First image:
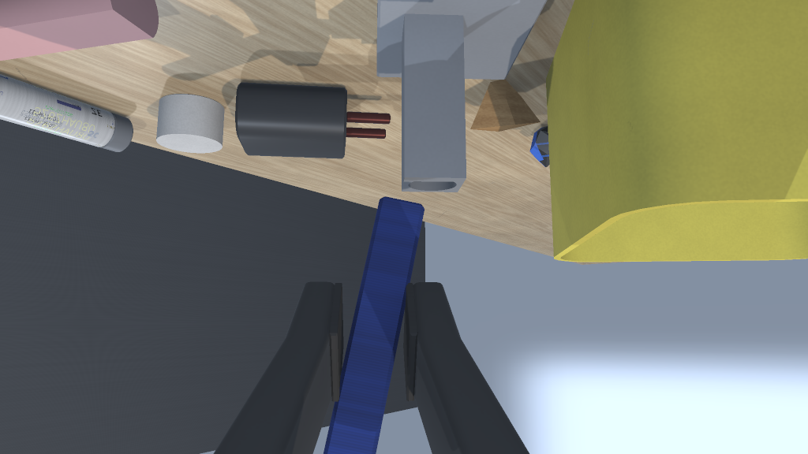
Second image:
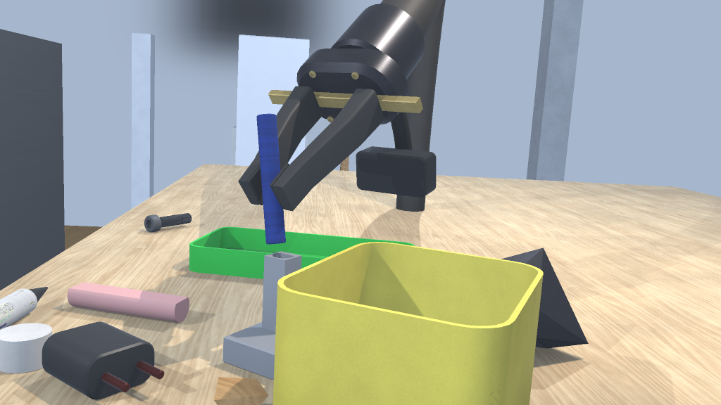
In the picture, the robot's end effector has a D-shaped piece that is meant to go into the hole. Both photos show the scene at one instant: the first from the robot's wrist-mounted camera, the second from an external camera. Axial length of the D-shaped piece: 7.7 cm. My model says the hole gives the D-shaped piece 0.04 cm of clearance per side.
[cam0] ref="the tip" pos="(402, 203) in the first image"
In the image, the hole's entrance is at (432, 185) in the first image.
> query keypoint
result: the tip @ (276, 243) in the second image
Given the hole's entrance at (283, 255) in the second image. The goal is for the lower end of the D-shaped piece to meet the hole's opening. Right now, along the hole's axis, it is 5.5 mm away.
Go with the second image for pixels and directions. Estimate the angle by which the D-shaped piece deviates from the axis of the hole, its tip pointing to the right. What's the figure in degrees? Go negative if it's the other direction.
7
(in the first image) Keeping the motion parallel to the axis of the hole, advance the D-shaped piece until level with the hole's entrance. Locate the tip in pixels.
(402, 182)
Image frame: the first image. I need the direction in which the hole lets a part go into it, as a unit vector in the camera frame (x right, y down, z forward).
[0.00, -0.99, 0.17]
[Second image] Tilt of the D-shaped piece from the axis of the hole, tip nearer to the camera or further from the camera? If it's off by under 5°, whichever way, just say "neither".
nearer
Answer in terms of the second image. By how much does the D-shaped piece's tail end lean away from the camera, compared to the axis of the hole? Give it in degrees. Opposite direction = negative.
10
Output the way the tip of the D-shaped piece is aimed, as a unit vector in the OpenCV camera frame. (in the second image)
[0.08, 1.00, -0.01]
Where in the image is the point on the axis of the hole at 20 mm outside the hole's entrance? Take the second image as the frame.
(284, 222)
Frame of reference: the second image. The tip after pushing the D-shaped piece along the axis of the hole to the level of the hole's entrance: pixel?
(275, 252)
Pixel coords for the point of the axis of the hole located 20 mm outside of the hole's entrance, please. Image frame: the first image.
(433, 261)
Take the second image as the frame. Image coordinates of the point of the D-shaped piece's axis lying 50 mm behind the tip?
(269, 159)
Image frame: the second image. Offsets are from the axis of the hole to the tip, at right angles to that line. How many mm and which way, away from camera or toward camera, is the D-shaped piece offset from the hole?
7 mm away from the camera.
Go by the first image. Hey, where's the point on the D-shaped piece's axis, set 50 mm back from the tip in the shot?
(359, 404)
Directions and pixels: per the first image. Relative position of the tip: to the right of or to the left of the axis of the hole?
left
